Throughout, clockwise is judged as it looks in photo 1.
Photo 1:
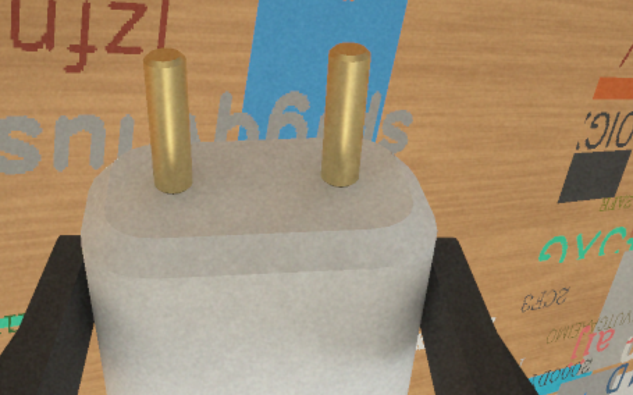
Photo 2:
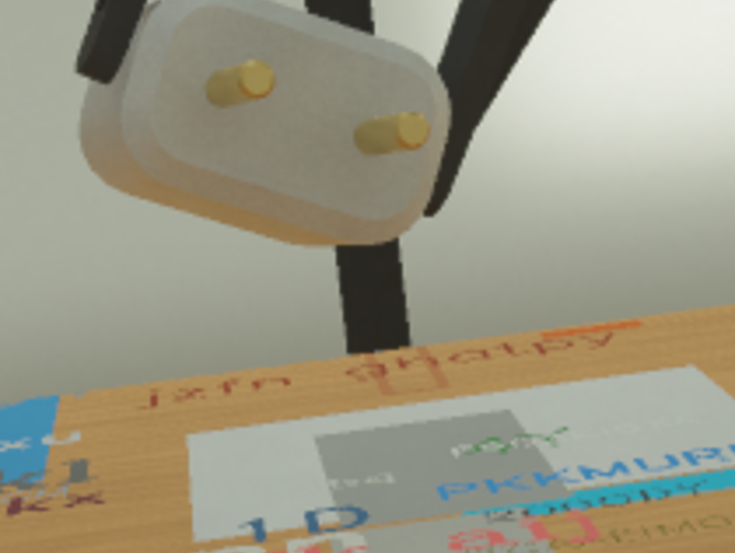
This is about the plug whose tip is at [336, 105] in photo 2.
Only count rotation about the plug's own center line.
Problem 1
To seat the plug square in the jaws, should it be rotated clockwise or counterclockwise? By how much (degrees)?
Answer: 5° clockwise

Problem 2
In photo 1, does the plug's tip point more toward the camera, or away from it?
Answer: toward

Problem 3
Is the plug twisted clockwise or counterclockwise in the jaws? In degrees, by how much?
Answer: 5° counterclockwise
